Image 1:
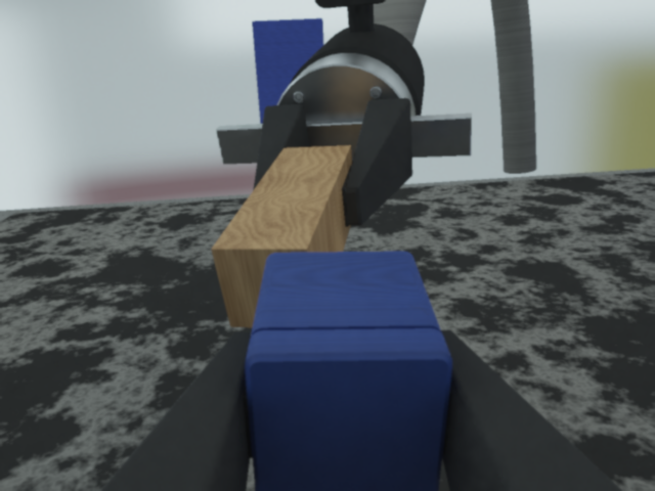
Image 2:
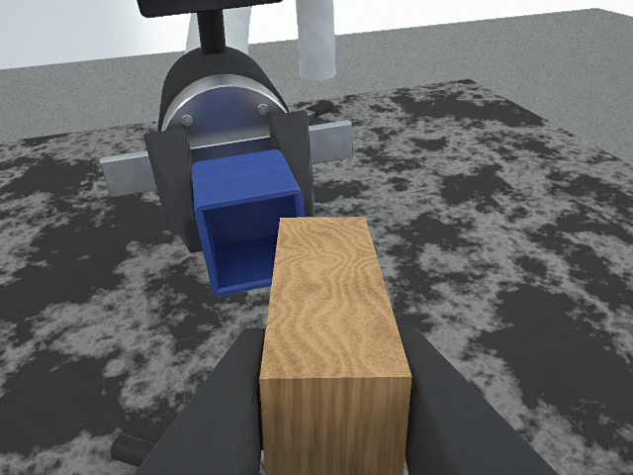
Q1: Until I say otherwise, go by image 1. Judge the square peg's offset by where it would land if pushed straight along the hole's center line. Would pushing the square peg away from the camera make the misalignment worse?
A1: Yes
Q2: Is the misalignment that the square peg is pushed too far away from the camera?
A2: Yes
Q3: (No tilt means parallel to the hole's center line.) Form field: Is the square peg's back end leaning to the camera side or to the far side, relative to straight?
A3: The back end leans 8° to the camera side.
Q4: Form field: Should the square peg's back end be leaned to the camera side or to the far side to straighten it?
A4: The back end should be leaned 8° to the far side.
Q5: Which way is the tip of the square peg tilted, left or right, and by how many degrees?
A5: Left, 11 degrees
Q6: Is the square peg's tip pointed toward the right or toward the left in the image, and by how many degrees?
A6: Toward the left, 11°
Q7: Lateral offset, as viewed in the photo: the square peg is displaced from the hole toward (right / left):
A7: Left
